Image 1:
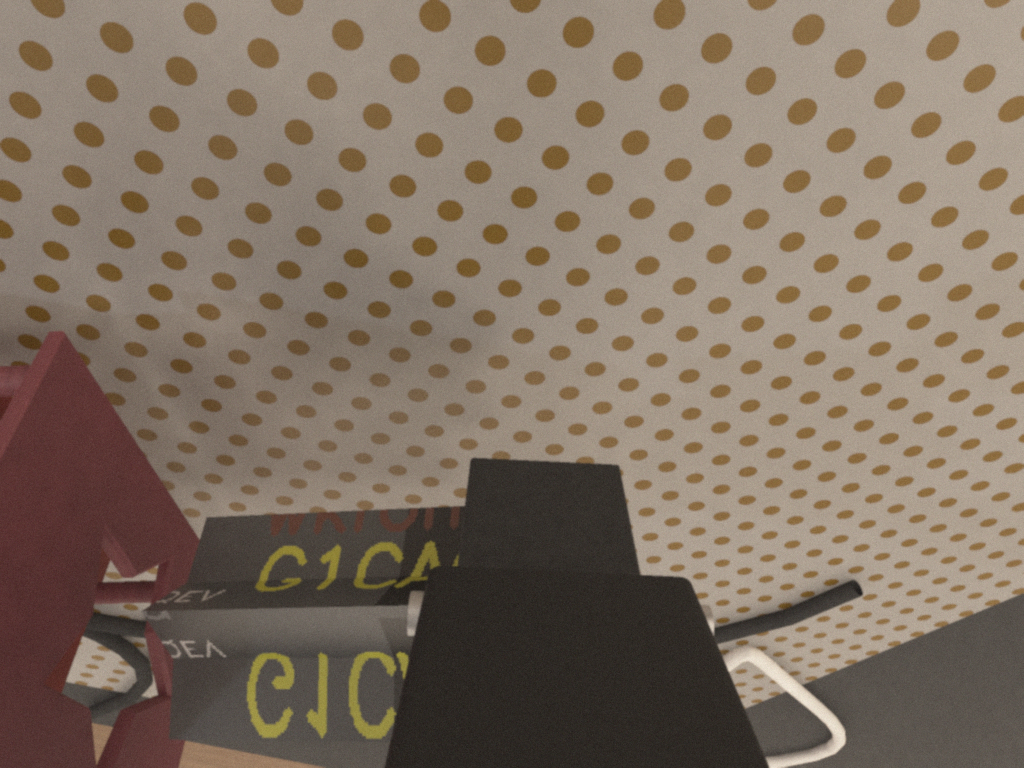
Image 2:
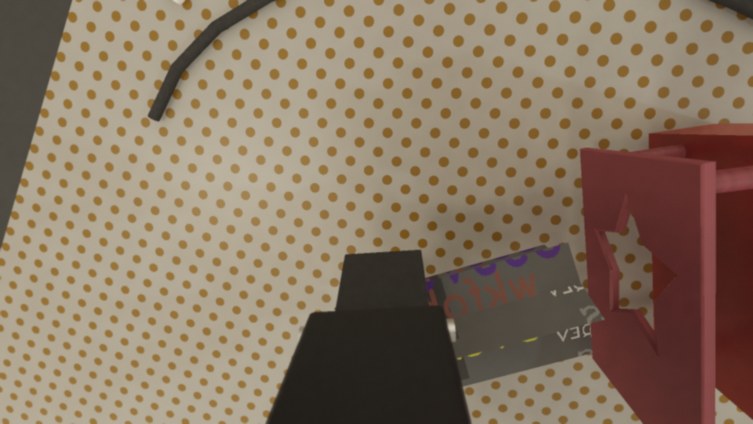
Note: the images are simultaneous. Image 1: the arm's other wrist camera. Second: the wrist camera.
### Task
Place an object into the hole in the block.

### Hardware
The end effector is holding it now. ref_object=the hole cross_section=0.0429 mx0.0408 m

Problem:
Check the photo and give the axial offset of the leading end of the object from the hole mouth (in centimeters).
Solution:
1.6
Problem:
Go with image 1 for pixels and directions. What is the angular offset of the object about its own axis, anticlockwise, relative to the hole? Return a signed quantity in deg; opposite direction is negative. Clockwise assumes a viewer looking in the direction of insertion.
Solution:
-18
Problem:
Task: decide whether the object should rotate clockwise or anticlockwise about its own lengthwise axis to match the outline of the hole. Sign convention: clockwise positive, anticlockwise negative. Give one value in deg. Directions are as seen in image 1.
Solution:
-18
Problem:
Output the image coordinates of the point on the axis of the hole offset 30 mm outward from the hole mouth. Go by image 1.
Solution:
(291, 643)
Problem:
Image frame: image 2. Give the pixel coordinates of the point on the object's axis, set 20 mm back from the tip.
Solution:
(508, 308)
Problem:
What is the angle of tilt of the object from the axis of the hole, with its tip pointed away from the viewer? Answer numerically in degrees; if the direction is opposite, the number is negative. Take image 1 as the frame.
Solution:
9
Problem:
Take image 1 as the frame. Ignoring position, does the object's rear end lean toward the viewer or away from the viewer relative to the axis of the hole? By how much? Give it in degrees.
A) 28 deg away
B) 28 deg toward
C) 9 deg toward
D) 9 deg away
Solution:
C
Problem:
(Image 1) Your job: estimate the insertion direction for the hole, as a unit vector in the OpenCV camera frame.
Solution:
[-1.00, 0.04, 0.02]
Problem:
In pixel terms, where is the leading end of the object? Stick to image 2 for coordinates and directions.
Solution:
(571, 291)
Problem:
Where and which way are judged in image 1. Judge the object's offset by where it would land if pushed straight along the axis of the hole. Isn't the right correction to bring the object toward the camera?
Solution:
No
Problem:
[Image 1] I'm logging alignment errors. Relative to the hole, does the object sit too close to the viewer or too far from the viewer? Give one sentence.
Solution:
It sits too close to the viewer.
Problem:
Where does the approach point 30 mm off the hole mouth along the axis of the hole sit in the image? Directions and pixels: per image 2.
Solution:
(525, 282)
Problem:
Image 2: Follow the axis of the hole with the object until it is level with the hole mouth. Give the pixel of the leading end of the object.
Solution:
(627, 285)
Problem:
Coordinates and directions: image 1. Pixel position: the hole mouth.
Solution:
(125, 647)
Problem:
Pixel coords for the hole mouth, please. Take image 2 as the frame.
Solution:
(628, 271)
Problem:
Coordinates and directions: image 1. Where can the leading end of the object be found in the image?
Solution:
(207, 626)
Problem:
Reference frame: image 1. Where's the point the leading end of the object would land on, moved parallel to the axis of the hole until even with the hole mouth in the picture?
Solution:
(116, 629)
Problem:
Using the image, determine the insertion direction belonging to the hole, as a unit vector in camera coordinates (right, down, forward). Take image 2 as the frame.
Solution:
[0.98, -0.13, -0.12]
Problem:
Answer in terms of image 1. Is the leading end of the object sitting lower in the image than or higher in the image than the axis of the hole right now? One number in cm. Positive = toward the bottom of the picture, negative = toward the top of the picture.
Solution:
-0.3
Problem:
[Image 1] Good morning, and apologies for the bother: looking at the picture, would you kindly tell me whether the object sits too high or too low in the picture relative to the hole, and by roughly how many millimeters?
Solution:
Too high, by 3 mm
